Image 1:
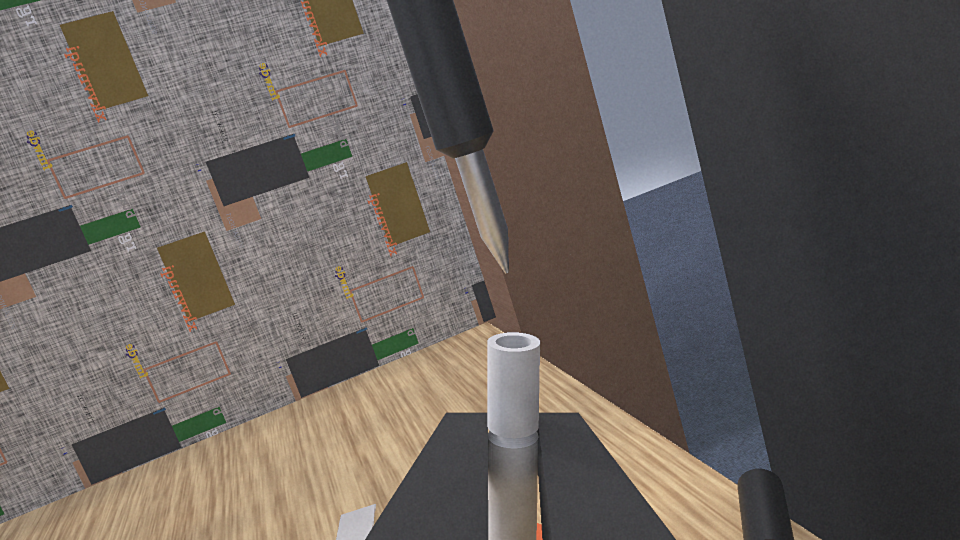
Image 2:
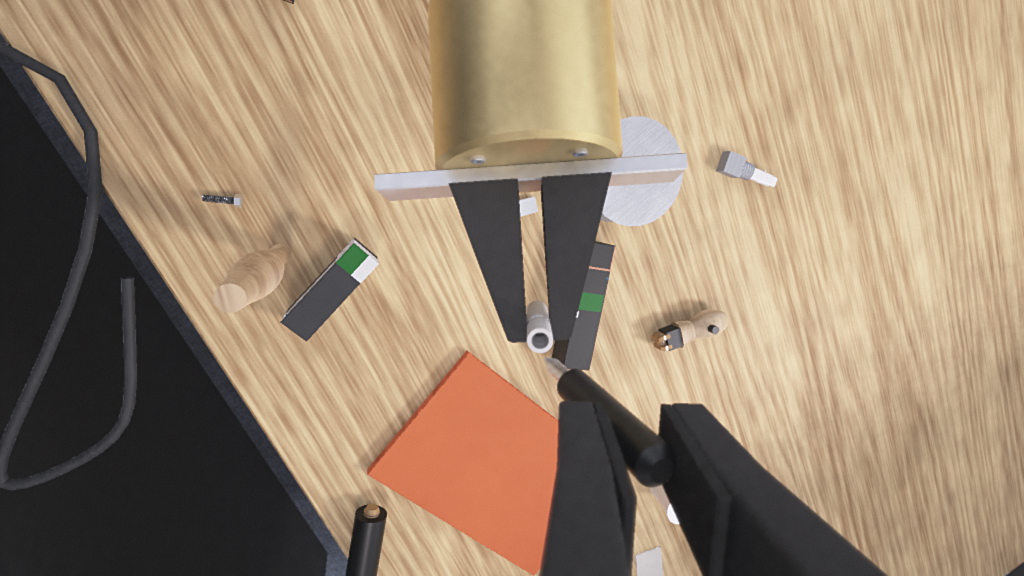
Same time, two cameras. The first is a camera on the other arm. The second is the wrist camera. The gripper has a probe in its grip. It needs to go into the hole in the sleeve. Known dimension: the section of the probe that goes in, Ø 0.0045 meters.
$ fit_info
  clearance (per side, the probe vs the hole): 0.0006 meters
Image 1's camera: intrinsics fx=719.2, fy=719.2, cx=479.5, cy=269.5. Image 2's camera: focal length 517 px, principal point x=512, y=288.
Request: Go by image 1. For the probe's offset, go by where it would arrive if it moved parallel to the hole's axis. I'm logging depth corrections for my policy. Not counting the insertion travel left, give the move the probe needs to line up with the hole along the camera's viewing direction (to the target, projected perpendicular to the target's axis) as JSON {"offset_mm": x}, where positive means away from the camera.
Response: {"offset_mm": -2}

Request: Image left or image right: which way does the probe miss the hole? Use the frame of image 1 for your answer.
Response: Image left

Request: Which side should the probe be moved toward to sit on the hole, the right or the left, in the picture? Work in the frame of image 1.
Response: right

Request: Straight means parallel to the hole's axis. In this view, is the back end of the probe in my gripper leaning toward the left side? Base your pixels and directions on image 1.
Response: Yes

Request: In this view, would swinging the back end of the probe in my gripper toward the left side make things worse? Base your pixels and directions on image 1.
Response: Yes
